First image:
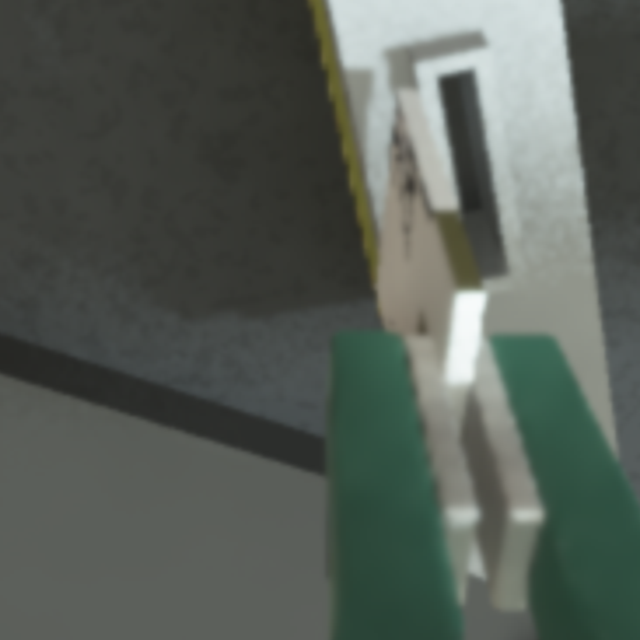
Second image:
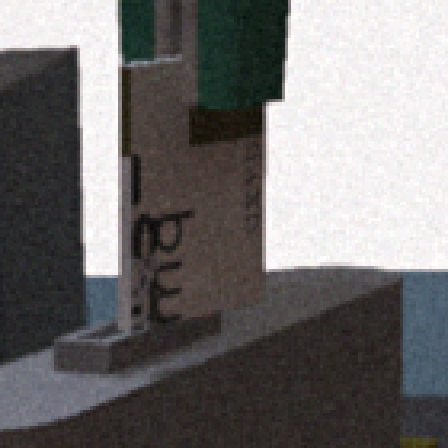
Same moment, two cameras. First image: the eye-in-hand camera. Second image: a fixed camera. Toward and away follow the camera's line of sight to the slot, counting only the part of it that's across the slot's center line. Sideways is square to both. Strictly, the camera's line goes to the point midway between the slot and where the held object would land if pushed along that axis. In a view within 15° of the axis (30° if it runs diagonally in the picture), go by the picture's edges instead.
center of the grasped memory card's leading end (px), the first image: [395, 192]
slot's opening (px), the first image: [474, 179]
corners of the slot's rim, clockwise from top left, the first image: [435, 75], [475, 67], [509, 275], [473, 282]
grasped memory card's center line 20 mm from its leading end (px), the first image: [428, 317]
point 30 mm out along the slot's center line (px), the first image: [557, 377]
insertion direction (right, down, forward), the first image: [-0.01, -0.43, 0.90]
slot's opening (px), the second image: [139, 320]
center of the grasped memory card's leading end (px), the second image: [192, 316]
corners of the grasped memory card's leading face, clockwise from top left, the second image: [118, 330], [251, 300], [264, 302], [131, 332]
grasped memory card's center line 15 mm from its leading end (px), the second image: [193, 196]
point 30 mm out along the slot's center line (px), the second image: [134, 81]
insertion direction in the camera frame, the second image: [0.07, 0.96, 0.27]
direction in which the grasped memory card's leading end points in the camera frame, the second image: [0.05, 0.96, 0.28]
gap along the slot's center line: 1.2 mm
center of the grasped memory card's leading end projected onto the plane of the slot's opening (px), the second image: [192, 325]
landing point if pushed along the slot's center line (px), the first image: [393, 185]

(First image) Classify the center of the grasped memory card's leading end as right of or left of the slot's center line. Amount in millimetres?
7.9 mm left

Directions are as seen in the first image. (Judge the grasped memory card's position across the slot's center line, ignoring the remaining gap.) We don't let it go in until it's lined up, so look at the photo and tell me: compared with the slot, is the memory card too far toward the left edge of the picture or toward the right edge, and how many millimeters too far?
Toward the left edge, 7.9 mm

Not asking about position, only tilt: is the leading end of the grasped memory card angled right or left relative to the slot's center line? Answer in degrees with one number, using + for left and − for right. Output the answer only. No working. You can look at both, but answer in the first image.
-1

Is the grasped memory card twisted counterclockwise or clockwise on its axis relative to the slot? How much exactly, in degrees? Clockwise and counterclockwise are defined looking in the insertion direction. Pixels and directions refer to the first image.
15° clockwise
